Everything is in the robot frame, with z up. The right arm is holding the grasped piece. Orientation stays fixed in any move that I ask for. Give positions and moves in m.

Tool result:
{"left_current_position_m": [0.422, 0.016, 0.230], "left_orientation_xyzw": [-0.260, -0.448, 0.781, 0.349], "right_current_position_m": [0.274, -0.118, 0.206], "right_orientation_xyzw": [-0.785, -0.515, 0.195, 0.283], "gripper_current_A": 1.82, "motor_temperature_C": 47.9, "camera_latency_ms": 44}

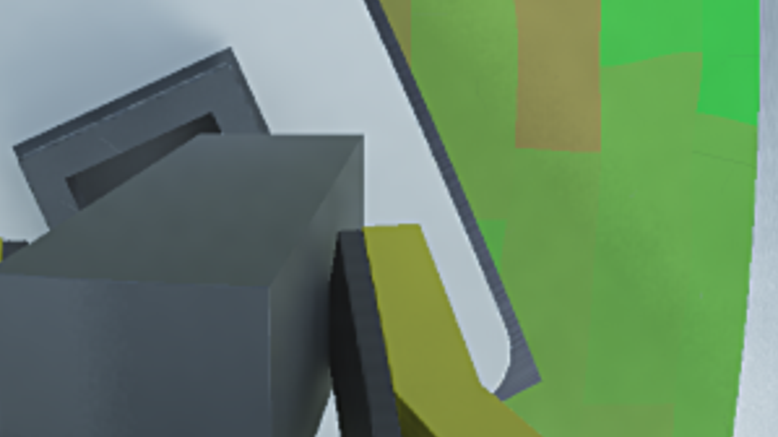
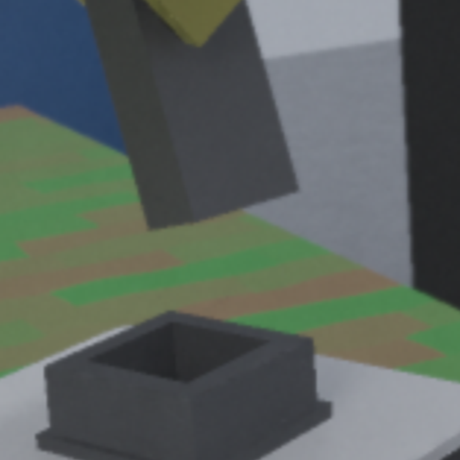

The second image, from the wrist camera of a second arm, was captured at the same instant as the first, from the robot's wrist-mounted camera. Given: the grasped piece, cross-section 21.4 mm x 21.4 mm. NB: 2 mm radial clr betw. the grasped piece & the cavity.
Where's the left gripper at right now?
[0.422, 0.016, 0.230]
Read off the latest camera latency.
44 ms
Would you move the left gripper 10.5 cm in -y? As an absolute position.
[0.422, -0.089, 0.230]
